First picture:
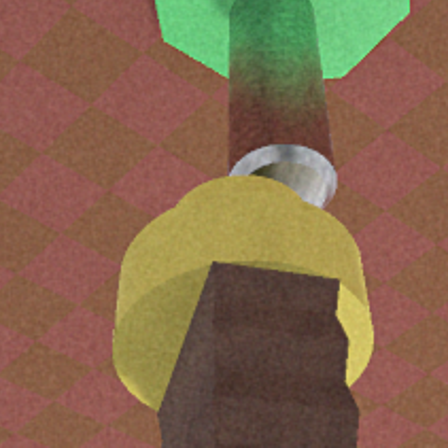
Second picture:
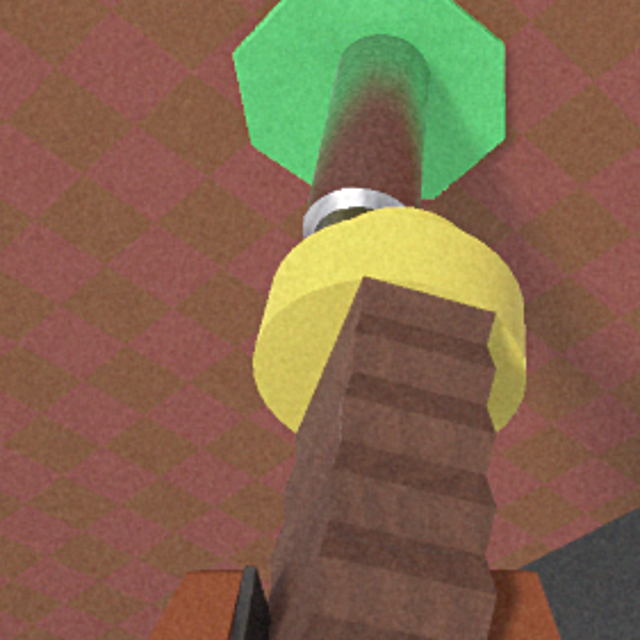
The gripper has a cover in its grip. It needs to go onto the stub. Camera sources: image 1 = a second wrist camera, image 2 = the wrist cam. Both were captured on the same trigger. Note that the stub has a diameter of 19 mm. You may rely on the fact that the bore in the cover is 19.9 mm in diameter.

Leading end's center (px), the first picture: (240, 224)
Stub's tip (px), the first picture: (282, 193)
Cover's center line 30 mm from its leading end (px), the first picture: (245, 394)
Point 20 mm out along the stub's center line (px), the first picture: (288, 292)
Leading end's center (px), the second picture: (402, 262)
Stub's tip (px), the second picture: (359, 241)
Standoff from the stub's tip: 5.5 mm
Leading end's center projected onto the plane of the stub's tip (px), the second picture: (404, 239)
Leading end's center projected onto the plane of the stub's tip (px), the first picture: (240, 199)

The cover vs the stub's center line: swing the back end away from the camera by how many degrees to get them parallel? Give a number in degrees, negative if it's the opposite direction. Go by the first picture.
0

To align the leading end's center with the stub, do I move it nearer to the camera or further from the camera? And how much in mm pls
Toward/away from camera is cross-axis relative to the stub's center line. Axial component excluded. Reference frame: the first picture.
Nearer, 0.9 mm

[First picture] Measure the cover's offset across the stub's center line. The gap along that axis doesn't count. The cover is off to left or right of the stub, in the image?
Left
